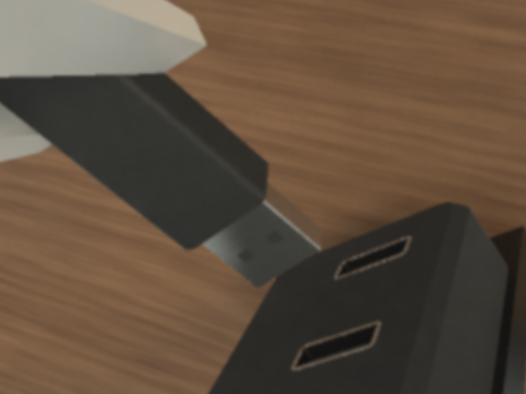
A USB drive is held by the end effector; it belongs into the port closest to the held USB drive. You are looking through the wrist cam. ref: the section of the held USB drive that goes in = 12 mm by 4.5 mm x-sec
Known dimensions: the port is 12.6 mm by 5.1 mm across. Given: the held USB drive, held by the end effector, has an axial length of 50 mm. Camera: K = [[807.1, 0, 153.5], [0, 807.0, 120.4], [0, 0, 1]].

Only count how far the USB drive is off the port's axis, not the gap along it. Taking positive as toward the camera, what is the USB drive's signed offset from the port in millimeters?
-2.3 mm
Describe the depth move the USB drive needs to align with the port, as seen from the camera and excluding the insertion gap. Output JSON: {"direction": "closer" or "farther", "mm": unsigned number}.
{"direction": "closer", "mm": 2.3}
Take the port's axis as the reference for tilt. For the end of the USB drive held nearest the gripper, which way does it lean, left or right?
left
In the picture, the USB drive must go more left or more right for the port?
More left
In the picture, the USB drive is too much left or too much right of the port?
Too much right
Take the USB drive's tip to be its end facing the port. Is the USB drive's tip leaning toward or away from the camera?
It's leaning away from the camera.
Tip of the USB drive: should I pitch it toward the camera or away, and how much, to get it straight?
Toward, 13°
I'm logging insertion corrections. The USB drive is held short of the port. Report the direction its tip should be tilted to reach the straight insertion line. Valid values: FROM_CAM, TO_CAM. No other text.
TO_CAM
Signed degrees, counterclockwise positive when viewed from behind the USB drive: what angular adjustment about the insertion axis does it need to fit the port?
-5
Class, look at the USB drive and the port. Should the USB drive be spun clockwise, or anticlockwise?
clockwise
